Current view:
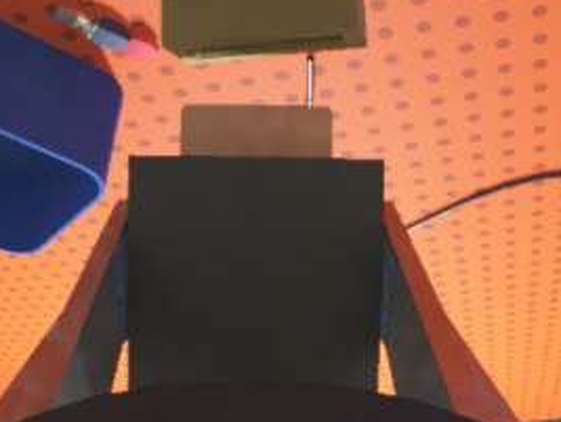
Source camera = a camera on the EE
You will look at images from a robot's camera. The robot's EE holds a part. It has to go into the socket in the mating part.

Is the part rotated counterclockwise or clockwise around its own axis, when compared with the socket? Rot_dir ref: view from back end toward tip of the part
clockwise

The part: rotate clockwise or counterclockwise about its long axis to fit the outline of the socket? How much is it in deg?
counterclockwise, 15 deg

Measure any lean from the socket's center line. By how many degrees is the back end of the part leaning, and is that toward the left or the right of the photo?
3°, toward the left.

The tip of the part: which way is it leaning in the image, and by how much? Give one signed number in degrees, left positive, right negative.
-3°

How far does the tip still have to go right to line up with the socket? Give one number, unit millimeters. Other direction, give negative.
2.3

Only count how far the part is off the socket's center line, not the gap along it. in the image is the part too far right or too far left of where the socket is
too far left

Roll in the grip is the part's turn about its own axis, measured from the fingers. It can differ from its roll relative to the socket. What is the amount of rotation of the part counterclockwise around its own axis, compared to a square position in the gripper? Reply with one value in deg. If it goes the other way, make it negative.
0

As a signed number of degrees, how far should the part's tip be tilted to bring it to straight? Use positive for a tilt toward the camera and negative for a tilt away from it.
-4°

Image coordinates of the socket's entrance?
(266, 47)

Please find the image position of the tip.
(256, 106)

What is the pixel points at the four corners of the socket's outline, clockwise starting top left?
(190, 51), (337, 36), (342, 44), (200, 58)

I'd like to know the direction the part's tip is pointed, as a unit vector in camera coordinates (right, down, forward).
[0.02, -1.00, 0.01]

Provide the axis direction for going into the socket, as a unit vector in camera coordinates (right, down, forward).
[-0.03, -1.00, 0.08]

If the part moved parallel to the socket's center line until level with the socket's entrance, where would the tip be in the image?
(255, 48)
